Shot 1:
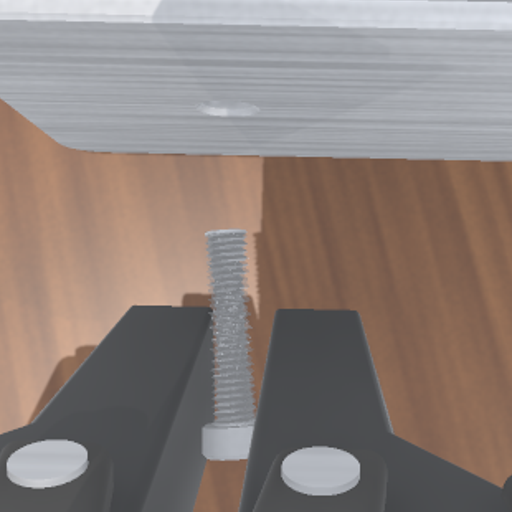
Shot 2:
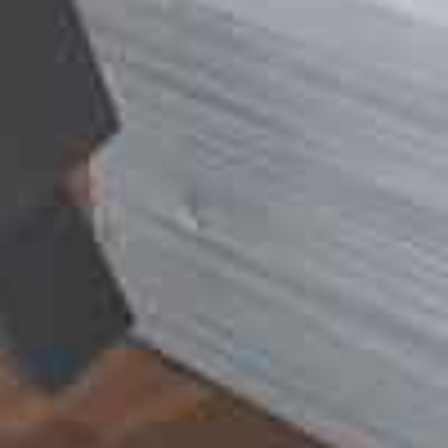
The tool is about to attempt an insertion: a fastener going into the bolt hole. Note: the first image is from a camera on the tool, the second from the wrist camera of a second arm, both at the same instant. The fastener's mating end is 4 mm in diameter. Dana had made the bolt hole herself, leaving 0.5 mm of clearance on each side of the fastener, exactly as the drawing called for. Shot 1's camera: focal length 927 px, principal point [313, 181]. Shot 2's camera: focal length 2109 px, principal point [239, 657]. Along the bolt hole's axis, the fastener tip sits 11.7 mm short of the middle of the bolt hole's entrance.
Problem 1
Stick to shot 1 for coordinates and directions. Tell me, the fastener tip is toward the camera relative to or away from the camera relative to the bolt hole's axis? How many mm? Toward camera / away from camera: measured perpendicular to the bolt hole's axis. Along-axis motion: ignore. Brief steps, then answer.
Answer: Shot 1: tip at [225, 231], bolt hole at [227, 108]
Shot 2: tip at [116, 237], bolt hole at [194, 209]
Let g be the gap along the axis, d the offset away from shot 1's camera, and s the offset to the right in shot 1
s ≈ 0.3 mm
In shot 1 it looks 11.3 mm out along the axis: 0.97 g + 0.25 d = 11.3
In shot 2 it looks -0.2 mm across the axis (down is positive): 0.81 d + 0.58 s = -0.2
Solving: g = 11.8 mm, d = -0.5 mm
Final answer: toward, 0.5 mm

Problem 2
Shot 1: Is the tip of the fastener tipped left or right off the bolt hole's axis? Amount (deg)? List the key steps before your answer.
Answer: Tip at [225, 231]
20 mm back along its center line: [237, 454]
If it were straight, that would be at [216, 455]
The difference has a component of 20.7 px right
At about 11.31 px/mm, that's 20.7 / 11.31 = 1.8 mm
Its rear end leans asin(1.8 / 20) = 5° that way, so its tip points left
Final answer: left, 5 degrees
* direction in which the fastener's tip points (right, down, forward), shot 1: [-0.07, -0.99, 0.15]
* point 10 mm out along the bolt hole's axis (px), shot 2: [127, 235]
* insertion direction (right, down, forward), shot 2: [0.77, -0.41, 0.49]
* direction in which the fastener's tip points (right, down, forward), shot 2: [0.71, -0.47, 0.53]
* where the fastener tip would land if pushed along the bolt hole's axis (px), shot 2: [196, 206]
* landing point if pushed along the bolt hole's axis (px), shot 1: [230, 107]

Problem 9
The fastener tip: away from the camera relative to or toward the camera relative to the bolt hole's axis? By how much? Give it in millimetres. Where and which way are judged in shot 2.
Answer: toward, 0.5 mm

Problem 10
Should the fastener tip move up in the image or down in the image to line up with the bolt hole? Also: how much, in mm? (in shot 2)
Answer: down, 0.2 mm
